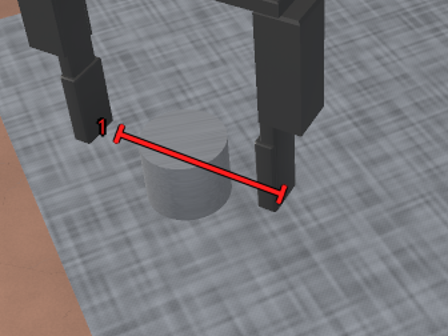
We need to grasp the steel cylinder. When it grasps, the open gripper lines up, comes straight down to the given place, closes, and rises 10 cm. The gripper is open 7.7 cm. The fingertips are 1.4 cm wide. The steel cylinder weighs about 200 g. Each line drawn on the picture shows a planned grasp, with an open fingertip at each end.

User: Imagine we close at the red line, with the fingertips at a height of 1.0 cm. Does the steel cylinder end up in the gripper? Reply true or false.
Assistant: true
